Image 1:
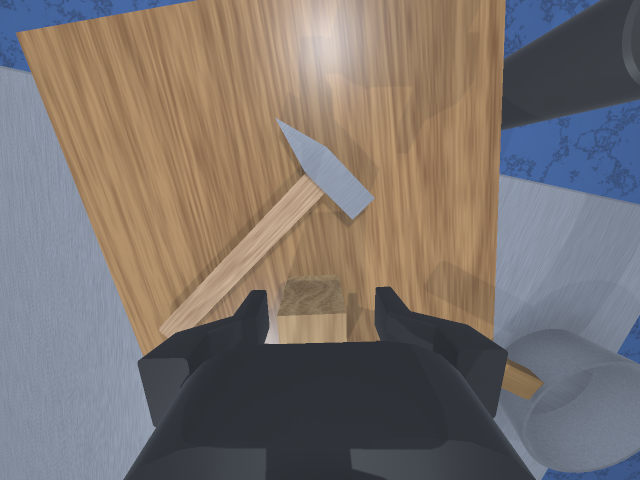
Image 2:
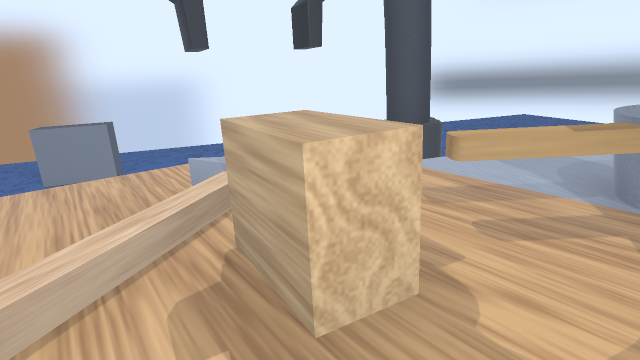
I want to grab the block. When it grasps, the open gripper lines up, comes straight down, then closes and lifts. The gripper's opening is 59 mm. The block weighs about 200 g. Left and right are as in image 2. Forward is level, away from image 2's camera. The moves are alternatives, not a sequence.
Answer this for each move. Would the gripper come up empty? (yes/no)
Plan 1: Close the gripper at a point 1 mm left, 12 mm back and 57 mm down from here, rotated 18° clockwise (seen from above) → yes
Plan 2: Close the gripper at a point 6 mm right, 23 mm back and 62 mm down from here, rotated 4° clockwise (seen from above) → no
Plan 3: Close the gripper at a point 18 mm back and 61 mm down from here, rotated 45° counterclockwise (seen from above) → yes
